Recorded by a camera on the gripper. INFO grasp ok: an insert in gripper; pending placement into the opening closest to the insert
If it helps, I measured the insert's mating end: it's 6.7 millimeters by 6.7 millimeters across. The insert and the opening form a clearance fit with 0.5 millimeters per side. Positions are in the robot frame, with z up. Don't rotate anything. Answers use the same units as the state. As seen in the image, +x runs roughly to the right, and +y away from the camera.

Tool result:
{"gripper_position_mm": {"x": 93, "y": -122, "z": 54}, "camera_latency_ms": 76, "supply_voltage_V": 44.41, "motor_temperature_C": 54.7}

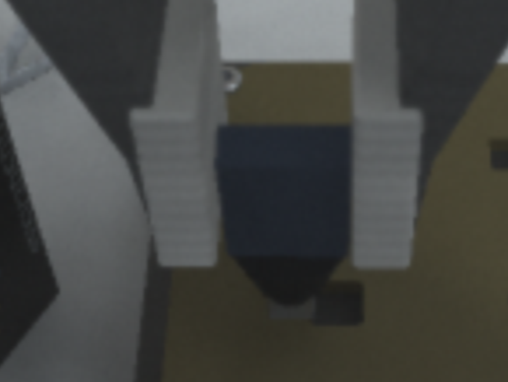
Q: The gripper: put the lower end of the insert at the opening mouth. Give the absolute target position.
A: {"x": 100, "y": -122, "z": 53}
